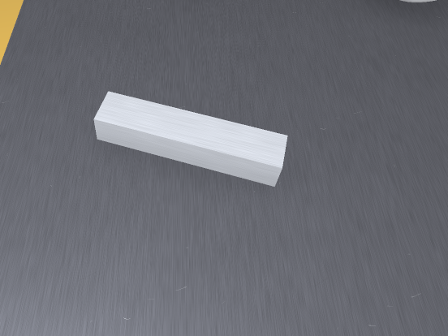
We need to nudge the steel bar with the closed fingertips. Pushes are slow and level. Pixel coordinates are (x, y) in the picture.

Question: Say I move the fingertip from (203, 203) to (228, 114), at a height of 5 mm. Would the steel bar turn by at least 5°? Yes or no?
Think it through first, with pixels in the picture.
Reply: In the picture, it goes mostly up.
The center of mass is at (188, 137). Projected to the push's height, it's at (188, 143).
The push's line passes right of the center of mass.
Pushing up, right of the center of mass, turns it counterclockwise.
Answer: Yes
